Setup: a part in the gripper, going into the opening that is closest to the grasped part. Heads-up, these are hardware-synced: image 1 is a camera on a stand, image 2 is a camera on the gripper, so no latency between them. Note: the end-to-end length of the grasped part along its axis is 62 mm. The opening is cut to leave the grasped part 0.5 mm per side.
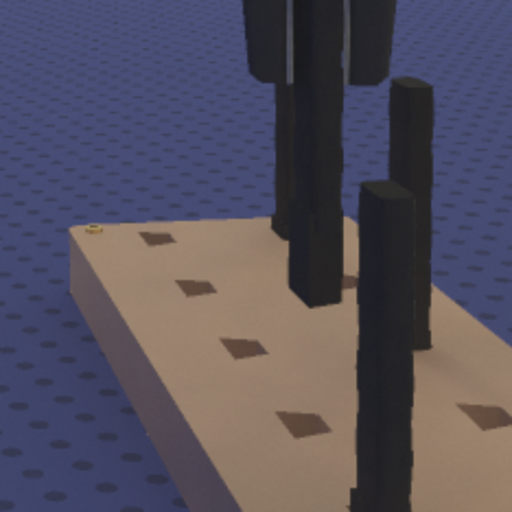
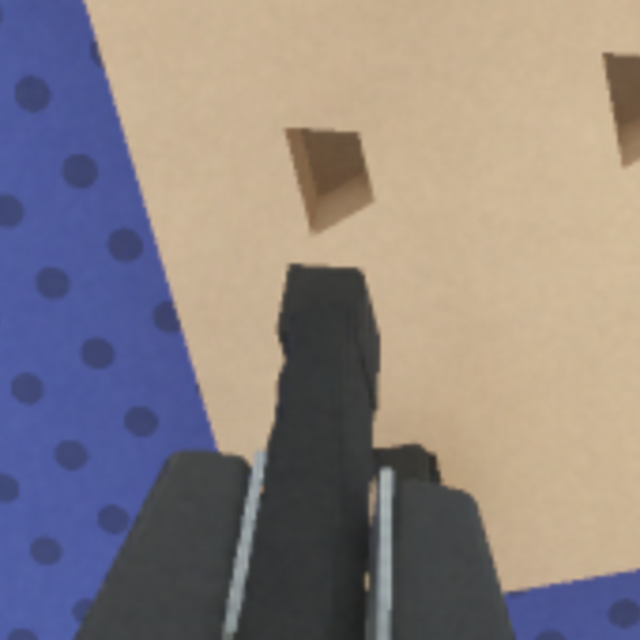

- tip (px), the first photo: (317, 297)
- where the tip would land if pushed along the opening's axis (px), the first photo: (316, 435)
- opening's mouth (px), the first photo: (304, 423)
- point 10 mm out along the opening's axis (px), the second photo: (328, 207)
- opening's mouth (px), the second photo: (332, 175)
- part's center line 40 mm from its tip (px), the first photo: (318, 54)
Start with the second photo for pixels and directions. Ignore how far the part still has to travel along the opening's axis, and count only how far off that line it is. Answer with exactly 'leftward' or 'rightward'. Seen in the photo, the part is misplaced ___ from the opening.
rightward
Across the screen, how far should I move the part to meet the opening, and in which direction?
1.9 mm to the left
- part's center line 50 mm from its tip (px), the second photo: (306, 618)
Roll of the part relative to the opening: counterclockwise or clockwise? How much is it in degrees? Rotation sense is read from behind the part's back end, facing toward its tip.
counterclockwise, 1°
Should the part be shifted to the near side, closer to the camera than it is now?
Yes
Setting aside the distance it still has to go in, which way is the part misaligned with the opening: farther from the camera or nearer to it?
Farther
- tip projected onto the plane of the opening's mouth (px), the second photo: (346, 221)
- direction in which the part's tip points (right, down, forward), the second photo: [0.09, -0.42, 0.90]
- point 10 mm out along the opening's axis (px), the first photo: (305, 366)
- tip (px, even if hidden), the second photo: (337, 309)
